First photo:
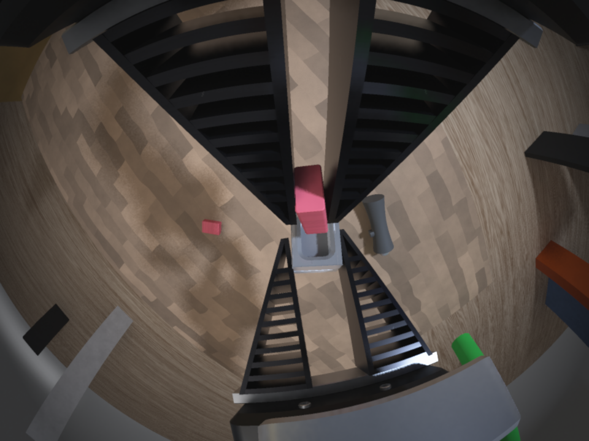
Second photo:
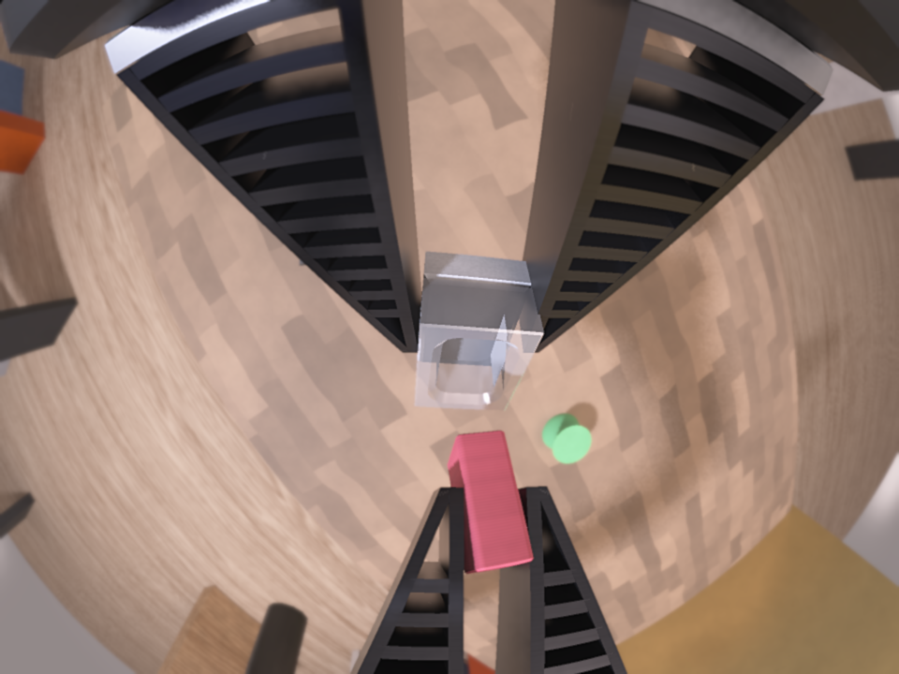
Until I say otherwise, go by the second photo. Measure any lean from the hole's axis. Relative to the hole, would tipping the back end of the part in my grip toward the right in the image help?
No
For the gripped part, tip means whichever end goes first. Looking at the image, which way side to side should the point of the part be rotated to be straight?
Right
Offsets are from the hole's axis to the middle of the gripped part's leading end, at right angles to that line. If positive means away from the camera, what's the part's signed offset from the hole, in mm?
+3.8 mm
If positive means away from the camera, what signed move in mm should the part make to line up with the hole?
-3.8 mm
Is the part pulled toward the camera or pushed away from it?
pushed
